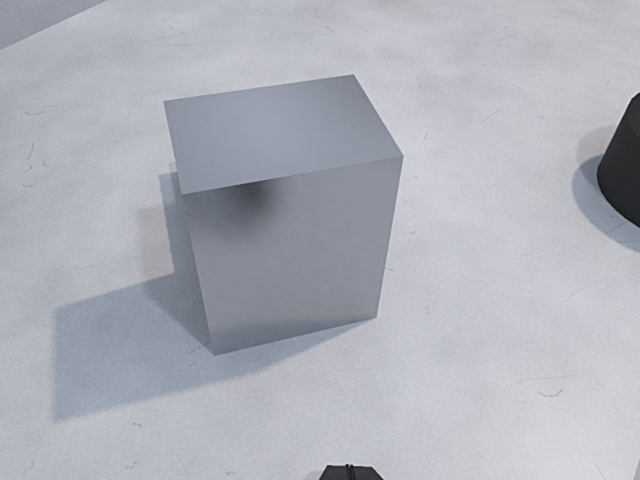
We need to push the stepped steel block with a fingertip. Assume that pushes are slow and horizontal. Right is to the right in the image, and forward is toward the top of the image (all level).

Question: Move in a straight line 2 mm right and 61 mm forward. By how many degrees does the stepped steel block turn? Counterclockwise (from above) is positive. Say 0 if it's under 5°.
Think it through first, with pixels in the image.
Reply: The push goes from (348, 475) to (347, 287).
In the image, it goes mostly up.
The center of mass is at (274, 213). Projected to the push's height, it's at (276, 255).
The push's line passes right of the center of mass.
Pushing up, right of the center of mass, turns it counterclockwise.
Answer: 10
